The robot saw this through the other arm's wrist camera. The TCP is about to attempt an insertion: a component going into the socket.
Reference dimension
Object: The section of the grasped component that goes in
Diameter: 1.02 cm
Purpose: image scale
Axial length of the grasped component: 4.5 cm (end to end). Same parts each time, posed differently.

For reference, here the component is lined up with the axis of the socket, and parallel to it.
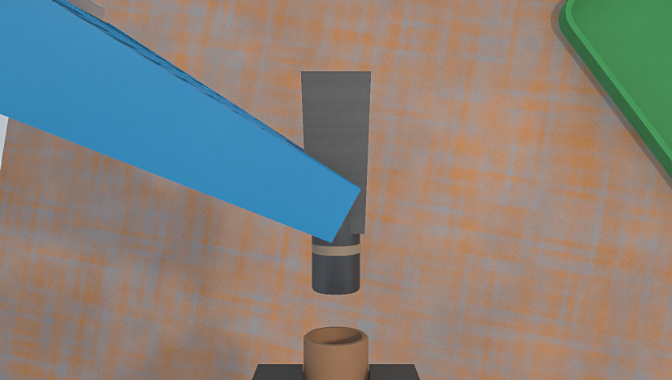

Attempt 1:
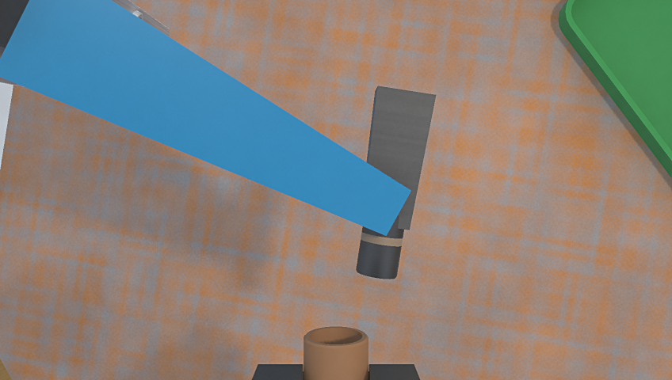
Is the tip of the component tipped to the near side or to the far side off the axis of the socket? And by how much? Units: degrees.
2° to the near side

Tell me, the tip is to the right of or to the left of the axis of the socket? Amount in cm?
0.9 cm right

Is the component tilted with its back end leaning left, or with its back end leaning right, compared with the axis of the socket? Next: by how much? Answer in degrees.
9° right

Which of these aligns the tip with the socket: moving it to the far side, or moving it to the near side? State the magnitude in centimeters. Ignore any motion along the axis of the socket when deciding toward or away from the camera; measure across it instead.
2.1 cm to the near side

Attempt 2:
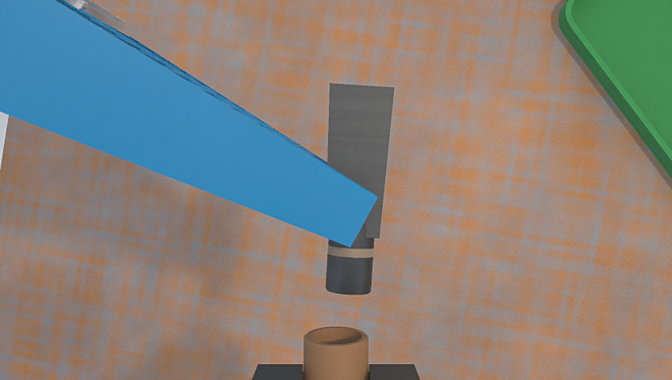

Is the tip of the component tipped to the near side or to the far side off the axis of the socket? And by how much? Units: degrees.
4° to the near side

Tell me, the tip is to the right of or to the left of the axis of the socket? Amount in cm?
0.3 cm right

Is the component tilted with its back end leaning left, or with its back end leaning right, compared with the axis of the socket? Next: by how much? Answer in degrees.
4° right

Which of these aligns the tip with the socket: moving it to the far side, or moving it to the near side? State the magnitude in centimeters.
0.6 cm to the near side

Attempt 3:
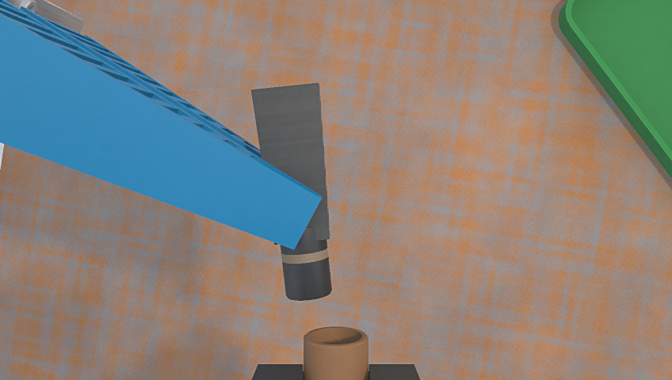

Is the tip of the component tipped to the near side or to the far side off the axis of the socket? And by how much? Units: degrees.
1° to the far side

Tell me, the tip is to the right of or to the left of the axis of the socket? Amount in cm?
0.6 cm left

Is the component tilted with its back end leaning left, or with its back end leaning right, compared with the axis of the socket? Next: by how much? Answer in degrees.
6° left

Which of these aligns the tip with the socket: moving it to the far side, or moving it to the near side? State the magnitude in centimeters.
0.5 cm to the near side

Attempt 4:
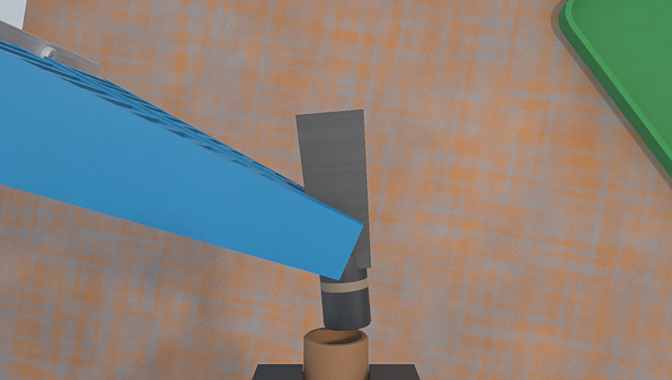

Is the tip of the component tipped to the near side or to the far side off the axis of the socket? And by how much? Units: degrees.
2° to the near side

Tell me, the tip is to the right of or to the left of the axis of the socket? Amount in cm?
0.2 cm right

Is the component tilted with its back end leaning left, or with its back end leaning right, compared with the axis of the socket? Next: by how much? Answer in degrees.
5° left

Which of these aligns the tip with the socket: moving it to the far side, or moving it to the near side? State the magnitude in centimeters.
0.1 cm to the near side
